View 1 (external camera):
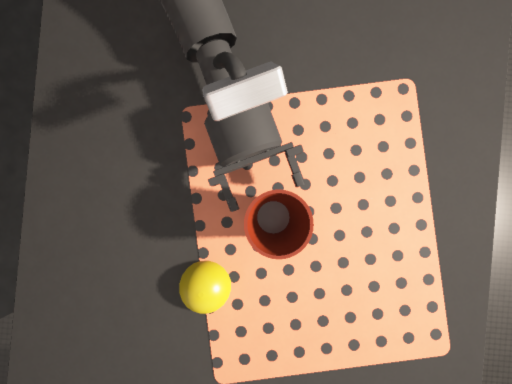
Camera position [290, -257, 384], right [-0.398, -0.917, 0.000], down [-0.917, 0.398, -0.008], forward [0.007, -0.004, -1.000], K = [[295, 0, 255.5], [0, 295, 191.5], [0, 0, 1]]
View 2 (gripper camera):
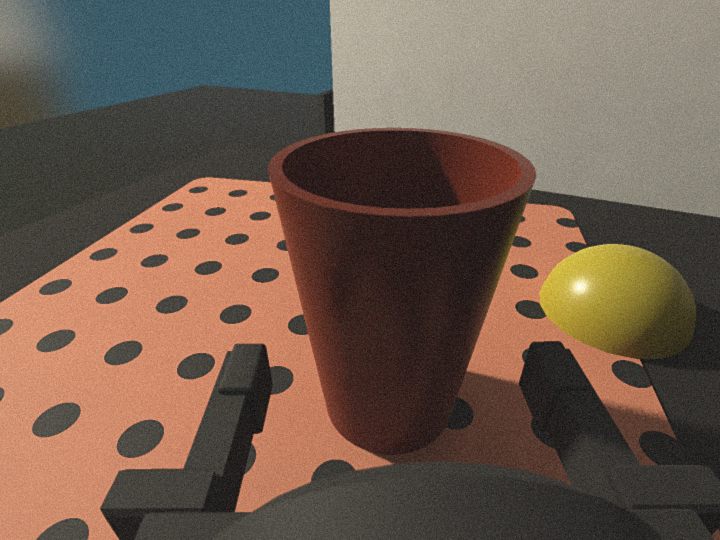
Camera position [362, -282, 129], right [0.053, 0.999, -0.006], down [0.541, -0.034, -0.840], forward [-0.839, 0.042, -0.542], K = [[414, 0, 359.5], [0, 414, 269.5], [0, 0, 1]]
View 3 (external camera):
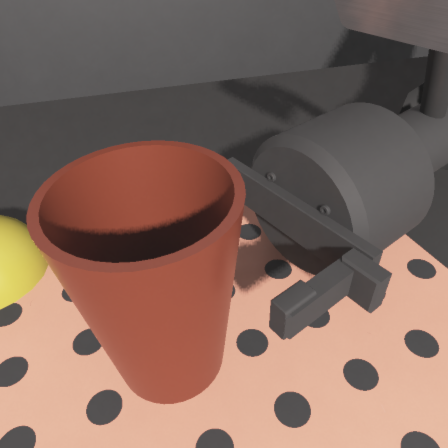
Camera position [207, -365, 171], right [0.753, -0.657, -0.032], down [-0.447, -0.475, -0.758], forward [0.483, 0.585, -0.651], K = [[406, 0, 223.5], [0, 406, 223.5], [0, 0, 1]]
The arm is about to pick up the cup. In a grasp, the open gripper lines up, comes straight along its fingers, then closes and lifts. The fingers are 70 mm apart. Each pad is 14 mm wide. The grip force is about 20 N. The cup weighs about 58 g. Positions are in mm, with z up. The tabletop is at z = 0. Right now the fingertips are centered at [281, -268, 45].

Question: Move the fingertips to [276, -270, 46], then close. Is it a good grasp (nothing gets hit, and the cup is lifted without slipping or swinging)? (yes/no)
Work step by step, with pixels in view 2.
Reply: Open fingertips: [264, 351] and [509, 349]
Their height above the table: 46 mm
Way in: clear.
The fingers overlap it by 8 mm from their tips.
They only catch its edge, so the first finger pushes it aside.
Answer: no
